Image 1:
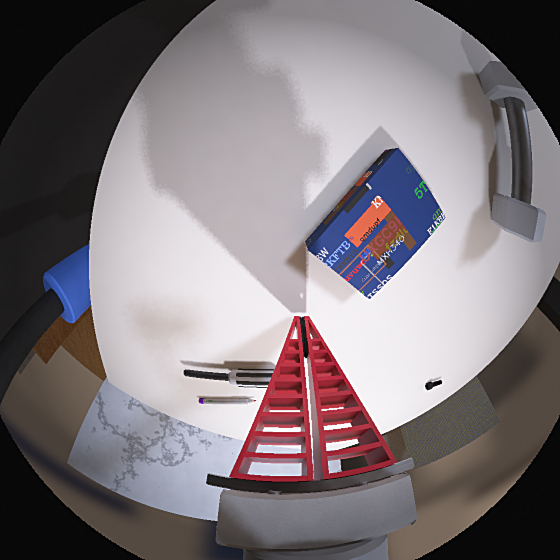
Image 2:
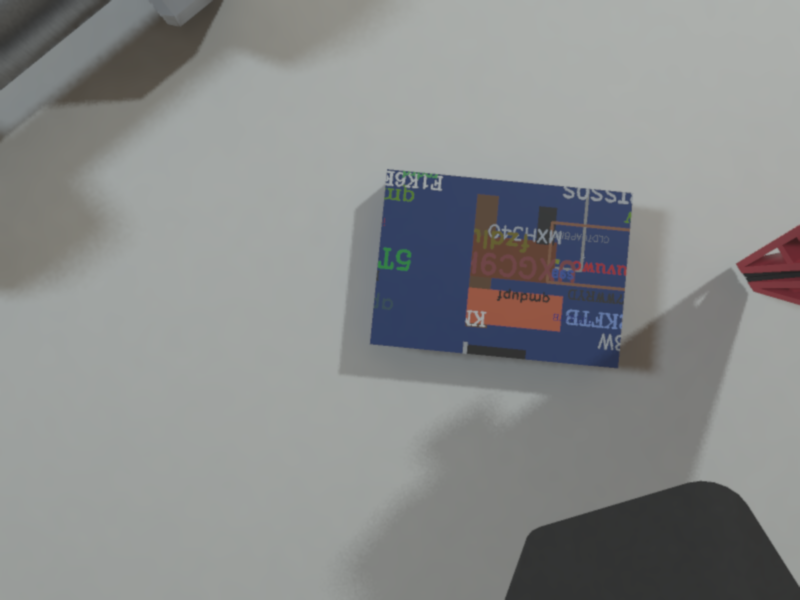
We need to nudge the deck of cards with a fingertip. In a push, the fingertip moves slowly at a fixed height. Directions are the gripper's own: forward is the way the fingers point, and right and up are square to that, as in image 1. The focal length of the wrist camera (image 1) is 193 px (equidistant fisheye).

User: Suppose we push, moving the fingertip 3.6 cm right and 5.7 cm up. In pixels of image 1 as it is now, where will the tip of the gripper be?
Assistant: (357, 254)

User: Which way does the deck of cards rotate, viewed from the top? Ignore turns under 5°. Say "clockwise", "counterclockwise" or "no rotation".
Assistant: no rotation

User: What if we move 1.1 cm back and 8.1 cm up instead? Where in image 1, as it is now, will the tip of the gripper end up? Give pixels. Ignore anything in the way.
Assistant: (309, 220)

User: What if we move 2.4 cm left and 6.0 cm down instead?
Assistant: (273, 362)
